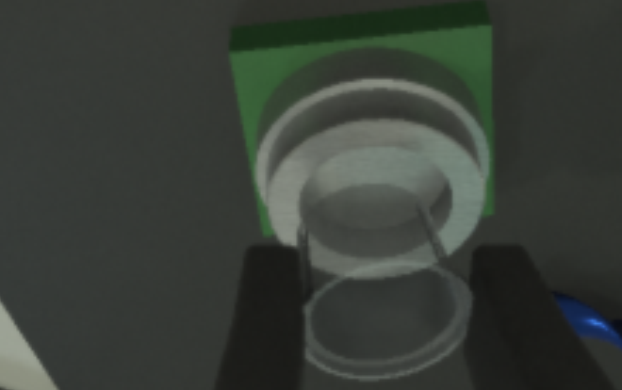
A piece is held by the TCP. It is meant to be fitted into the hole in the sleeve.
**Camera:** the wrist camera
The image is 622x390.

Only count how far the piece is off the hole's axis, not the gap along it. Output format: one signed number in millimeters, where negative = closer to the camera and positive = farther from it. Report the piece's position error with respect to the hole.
-5

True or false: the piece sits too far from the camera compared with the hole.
False

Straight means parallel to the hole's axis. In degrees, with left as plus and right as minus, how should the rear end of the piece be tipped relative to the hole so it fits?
+6°

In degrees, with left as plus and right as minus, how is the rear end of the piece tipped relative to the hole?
-6°

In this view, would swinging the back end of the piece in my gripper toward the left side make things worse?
No

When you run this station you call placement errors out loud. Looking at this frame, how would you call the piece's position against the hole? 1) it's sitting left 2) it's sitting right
1
